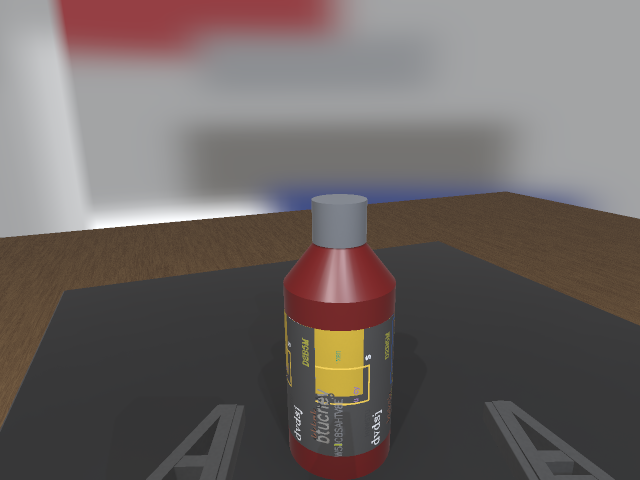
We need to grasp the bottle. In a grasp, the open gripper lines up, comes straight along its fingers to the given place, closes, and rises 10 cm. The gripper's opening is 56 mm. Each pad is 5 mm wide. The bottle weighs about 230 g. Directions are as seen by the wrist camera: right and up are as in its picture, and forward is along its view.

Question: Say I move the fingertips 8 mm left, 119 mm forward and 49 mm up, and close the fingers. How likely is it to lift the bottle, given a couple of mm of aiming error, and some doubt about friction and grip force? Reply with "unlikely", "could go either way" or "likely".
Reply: could go either way

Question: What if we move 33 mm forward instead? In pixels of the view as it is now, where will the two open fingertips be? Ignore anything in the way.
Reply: (263, 370) and (443, 368)

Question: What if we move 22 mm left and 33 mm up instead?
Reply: (152, 274) and (390, 270)

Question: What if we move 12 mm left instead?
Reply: (196, 412) and (433, 409)
